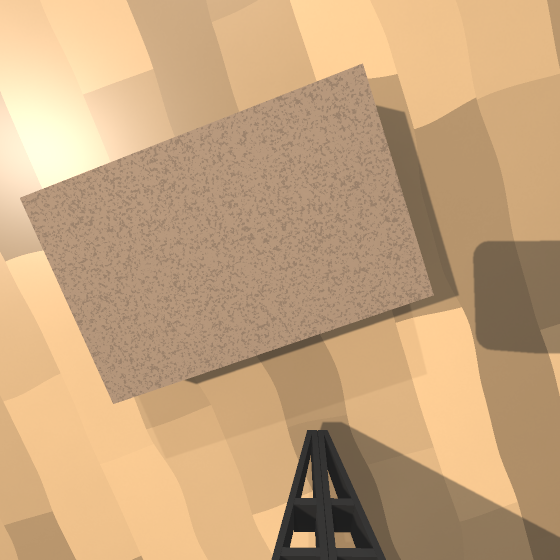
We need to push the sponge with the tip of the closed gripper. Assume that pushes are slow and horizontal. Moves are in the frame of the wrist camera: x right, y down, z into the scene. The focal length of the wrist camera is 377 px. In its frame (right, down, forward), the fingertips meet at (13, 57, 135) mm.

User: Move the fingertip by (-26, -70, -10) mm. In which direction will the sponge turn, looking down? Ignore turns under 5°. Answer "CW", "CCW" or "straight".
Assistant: straight

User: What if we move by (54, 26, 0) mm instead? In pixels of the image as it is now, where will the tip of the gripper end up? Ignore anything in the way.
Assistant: (466, 511)
